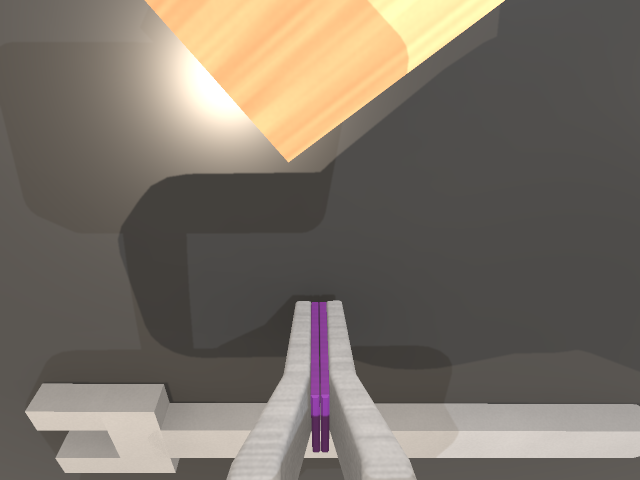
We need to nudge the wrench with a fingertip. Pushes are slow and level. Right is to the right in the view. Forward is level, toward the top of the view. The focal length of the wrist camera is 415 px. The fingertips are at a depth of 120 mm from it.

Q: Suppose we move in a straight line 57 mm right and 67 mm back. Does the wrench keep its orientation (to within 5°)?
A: No

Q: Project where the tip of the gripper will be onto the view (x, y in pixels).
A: [468, 451]
